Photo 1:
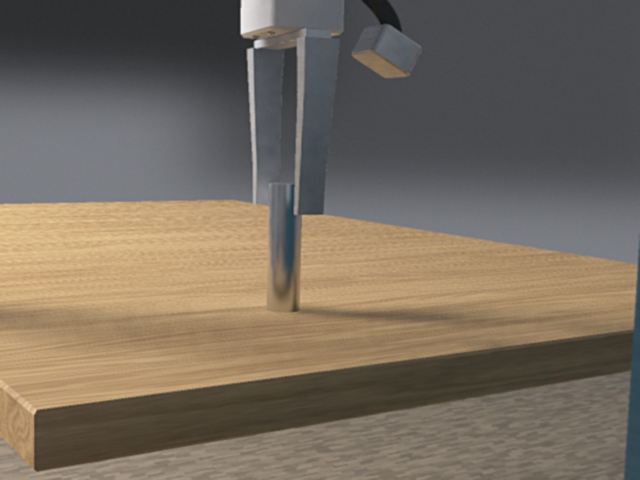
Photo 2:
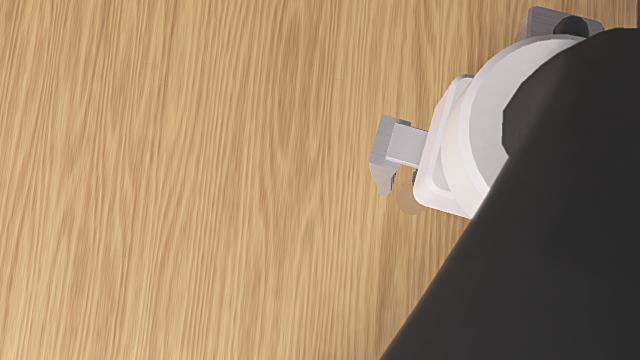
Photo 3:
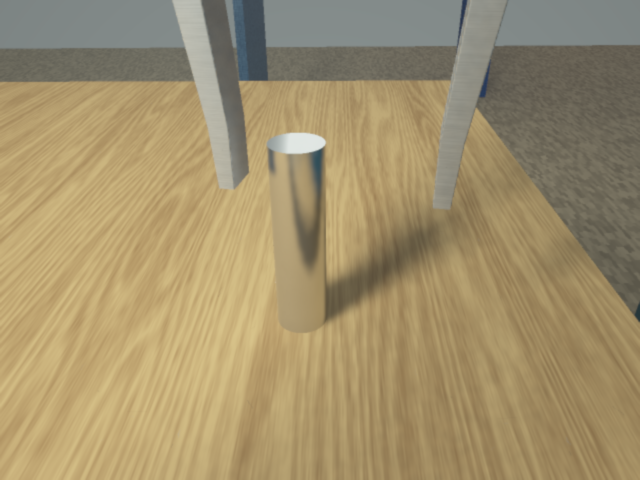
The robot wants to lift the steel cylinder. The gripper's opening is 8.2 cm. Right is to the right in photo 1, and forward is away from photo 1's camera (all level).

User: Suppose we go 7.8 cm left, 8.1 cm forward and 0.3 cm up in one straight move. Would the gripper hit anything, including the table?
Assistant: No.
